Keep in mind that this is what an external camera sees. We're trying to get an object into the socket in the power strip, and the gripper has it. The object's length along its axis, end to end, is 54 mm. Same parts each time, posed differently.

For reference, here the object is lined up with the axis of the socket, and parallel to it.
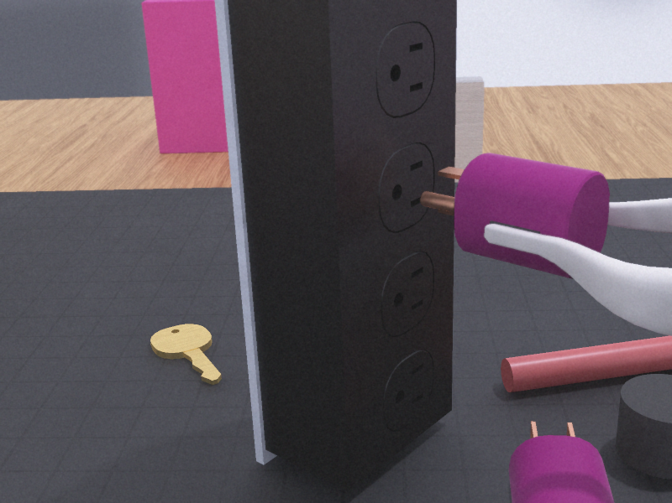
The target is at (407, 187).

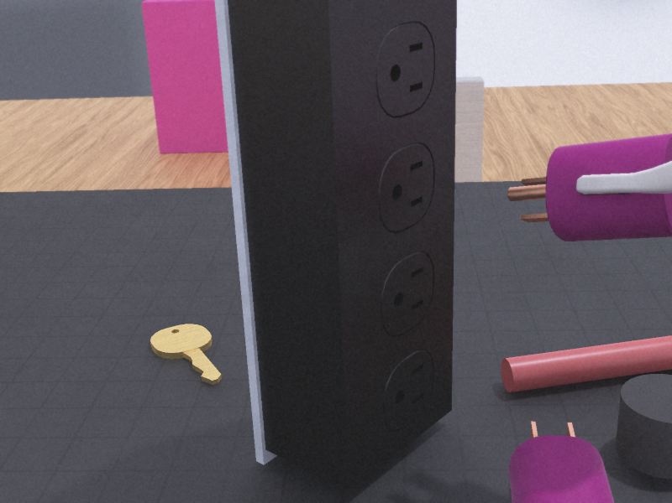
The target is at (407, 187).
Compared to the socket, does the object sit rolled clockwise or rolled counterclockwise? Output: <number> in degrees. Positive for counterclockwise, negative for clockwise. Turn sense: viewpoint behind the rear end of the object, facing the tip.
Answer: -28
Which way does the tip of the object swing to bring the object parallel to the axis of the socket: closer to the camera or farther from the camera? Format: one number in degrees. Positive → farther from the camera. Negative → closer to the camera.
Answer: 0
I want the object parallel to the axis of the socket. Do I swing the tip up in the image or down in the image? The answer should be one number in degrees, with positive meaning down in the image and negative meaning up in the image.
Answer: -15
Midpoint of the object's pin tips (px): (517, 198)
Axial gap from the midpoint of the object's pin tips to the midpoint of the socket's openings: 0.0240 m

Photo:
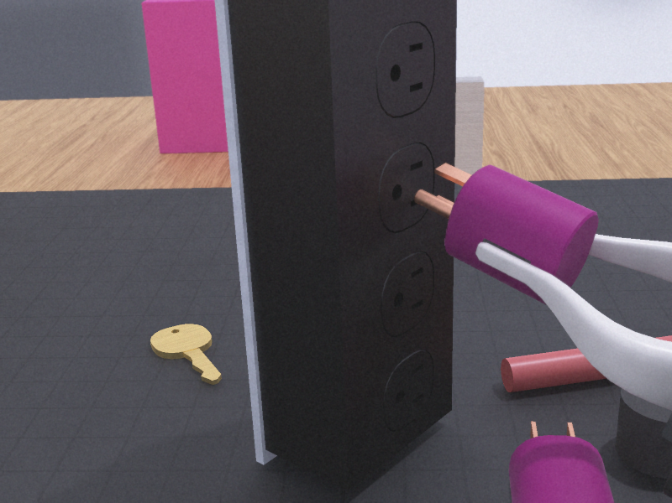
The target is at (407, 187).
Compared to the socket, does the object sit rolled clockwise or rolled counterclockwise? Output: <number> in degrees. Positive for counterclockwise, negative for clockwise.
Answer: 4
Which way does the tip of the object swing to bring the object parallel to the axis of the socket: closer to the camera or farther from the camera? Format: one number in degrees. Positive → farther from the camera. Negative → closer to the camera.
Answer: 8
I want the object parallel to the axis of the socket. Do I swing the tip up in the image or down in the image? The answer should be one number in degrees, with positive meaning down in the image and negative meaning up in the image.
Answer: 13
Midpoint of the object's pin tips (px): (427, 189)
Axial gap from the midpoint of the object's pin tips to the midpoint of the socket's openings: 0.0063 m

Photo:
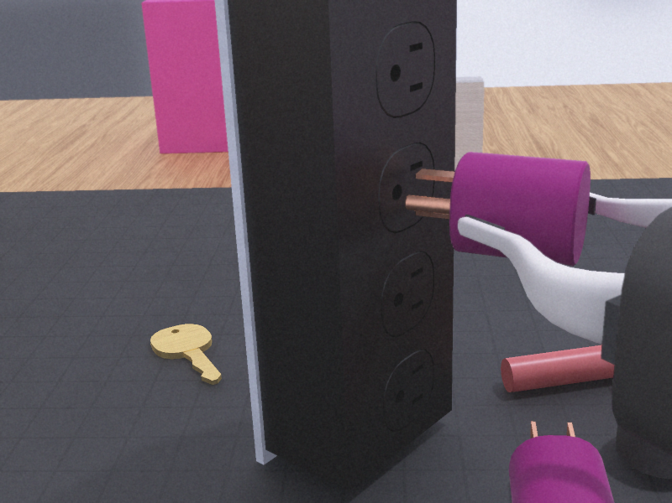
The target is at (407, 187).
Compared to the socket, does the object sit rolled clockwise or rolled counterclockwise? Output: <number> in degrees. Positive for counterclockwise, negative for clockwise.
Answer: 0
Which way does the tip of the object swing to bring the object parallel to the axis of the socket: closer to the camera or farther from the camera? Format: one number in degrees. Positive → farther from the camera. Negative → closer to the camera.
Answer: 16
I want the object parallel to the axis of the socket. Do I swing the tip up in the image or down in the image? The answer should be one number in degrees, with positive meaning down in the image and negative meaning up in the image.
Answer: -6
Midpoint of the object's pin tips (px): (412, 196)
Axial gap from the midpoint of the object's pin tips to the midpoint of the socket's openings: 0.0057 m

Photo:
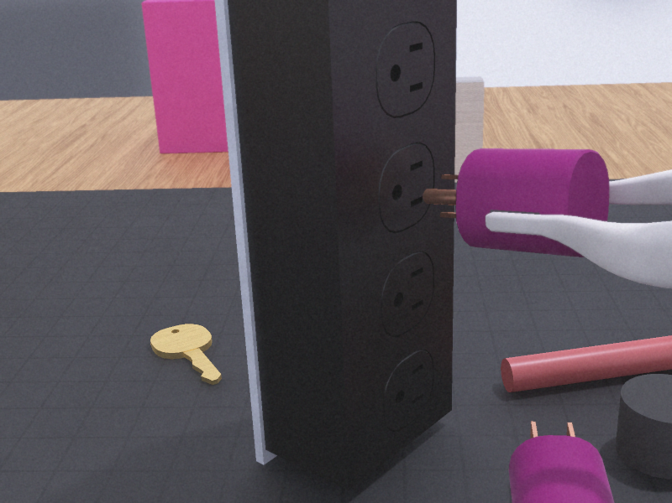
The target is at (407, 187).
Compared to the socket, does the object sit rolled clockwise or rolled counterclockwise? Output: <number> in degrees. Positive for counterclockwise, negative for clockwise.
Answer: -15
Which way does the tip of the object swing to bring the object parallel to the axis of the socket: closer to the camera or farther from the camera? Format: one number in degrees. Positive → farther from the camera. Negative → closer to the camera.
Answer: -3
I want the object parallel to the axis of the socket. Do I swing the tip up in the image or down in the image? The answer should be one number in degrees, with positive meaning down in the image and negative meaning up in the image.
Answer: -8
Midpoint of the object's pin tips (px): (436, 195)
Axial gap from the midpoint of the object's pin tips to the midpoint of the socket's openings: 0.0088 m

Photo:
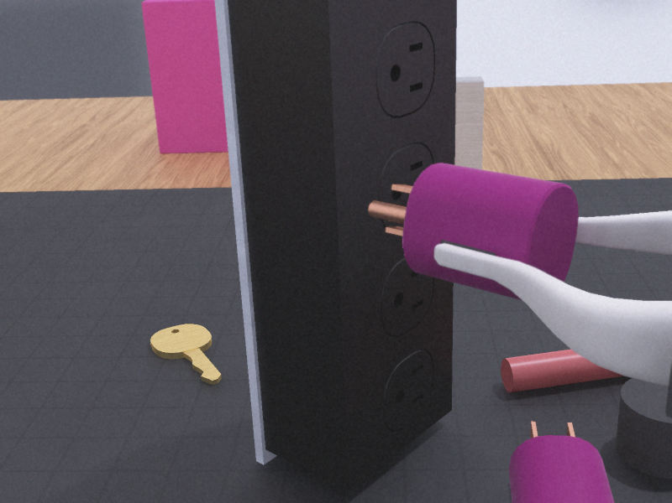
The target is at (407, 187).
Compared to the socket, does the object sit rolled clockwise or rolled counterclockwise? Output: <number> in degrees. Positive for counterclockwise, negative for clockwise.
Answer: -16
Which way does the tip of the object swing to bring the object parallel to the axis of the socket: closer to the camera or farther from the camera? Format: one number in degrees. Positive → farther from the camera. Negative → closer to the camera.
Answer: 1
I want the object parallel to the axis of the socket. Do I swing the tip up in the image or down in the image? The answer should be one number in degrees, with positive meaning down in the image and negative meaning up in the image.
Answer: -1
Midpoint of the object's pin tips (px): (383, 208)
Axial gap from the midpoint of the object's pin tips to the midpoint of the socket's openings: 0.0161 m
